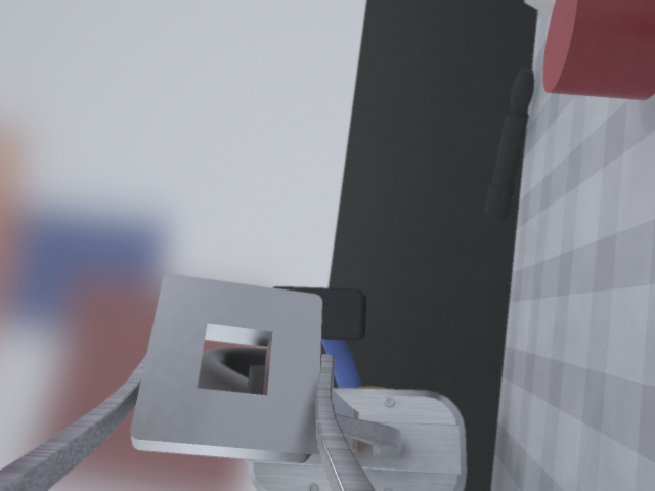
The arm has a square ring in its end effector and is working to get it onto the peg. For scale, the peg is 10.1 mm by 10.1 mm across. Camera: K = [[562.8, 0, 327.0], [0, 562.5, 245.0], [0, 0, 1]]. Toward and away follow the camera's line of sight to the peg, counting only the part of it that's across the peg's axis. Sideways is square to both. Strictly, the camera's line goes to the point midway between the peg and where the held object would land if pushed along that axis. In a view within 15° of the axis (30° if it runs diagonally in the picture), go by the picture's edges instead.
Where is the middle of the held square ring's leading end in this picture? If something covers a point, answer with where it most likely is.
[232, 372]
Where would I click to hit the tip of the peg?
[263, 383]
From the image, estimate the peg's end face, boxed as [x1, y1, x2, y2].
[250, 370, 277, 397]
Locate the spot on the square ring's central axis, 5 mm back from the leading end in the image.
[234, 364]
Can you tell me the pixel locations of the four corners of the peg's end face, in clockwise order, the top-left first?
[253, 370], [277, 371], [274, 397], [250, 396]
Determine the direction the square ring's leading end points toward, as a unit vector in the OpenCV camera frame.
[-0.24, 0.54, 0.81]
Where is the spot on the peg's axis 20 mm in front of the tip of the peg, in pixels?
[236, 366]
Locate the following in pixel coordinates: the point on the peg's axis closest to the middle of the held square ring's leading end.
[246, 373]
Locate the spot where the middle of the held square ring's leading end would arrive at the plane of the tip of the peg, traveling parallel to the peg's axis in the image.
[250, 383]
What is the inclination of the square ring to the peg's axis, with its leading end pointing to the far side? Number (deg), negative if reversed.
+19
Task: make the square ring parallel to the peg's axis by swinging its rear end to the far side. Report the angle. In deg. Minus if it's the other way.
+19
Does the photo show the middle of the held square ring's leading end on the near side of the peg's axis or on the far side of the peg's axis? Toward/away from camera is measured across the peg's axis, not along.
far side
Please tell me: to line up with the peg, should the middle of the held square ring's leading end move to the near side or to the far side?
near side
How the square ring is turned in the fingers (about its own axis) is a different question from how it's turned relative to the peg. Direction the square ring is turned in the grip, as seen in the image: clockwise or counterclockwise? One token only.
counterclockwise
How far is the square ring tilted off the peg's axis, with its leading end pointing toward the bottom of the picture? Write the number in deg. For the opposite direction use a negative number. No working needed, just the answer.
+20
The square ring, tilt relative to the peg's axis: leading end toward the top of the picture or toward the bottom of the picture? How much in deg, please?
down, 20 degrees
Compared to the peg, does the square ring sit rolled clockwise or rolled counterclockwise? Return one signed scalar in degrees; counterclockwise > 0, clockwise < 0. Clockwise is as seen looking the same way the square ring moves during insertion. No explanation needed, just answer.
+2
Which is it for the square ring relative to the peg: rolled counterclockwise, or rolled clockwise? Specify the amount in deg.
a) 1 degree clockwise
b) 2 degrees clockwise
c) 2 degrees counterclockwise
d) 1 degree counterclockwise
c
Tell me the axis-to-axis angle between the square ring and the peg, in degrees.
27 degrees
